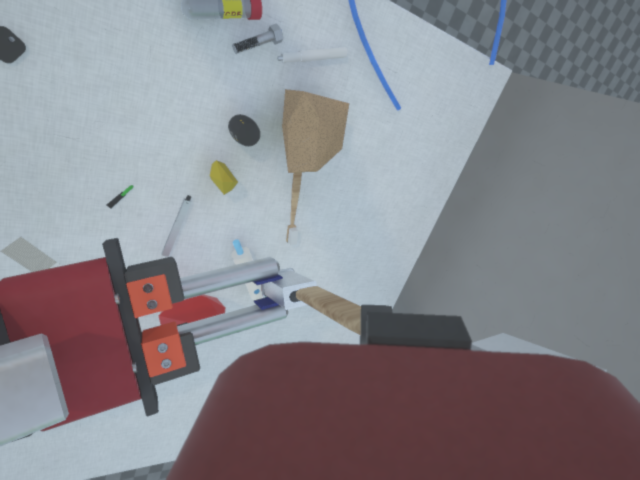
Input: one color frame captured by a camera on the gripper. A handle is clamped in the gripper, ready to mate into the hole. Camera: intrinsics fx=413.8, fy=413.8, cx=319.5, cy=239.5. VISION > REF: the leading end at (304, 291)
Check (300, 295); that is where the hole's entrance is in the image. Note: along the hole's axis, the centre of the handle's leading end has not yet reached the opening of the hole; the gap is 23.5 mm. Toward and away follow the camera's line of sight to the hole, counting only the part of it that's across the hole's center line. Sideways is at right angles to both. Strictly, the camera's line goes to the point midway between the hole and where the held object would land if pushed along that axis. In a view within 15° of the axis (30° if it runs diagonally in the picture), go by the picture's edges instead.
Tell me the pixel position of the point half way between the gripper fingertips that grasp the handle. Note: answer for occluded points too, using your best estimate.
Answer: (375, 321)
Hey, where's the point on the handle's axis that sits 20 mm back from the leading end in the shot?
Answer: (323, 300)
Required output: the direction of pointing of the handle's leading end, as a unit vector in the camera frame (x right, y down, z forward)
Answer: [-0.40, -0.08, 0.91]
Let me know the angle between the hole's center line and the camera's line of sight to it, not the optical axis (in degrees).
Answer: 24
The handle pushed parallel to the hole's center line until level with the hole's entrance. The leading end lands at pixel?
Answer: (287, 281)
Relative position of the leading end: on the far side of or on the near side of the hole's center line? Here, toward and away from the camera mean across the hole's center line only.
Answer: near side
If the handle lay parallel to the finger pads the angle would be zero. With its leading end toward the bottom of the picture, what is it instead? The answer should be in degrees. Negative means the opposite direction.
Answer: +13
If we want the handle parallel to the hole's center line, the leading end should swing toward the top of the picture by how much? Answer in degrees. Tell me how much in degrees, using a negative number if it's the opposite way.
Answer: 0
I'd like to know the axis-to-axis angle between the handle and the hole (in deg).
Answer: 0
